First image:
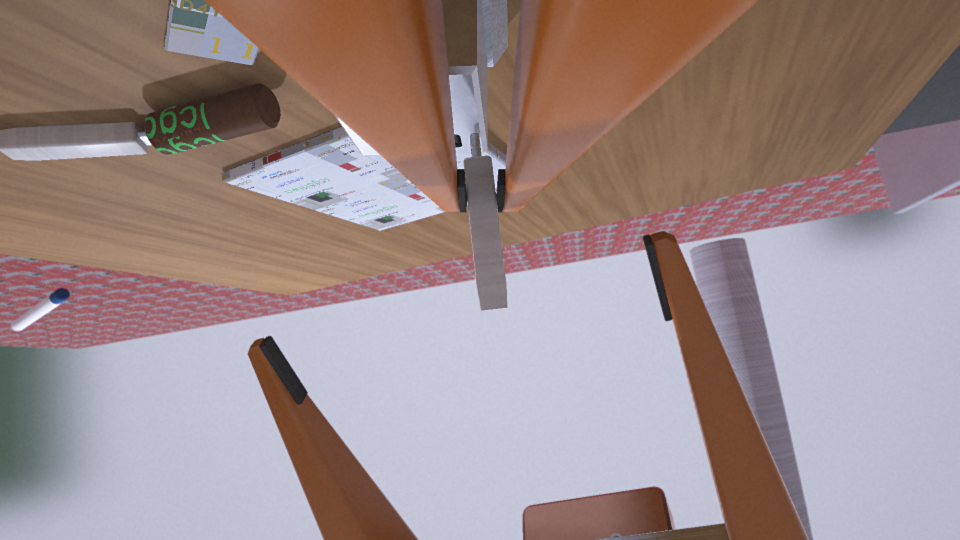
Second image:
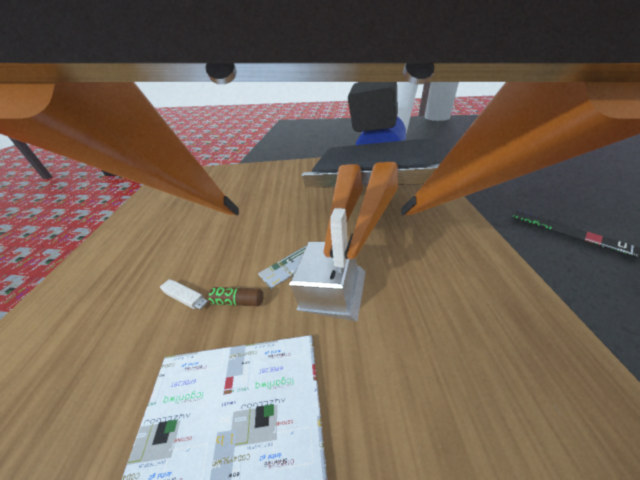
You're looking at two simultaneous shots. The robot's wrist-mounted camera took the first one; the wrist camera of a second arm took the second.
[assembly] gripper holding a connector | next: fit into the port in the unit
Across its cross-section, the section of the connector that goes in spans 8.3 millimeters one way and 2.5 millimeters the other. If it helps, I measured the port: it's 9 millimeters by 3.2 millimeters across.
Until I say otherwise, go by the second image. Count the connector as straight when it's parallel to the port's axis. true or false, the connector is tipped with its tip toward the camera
false
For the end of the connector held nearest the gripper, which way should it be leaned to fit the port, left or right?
left
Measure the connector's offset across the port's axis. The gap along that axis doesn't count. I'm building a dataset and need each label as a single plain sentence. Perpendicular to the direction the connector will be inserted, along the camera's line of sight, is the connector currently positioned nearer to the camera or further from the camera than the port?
It is positioned further from the camera.
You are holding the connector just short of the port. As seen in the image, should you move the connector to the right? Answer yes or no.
No
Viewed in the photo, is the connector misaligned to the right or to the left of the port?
Right
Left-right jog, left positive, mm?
7 mm
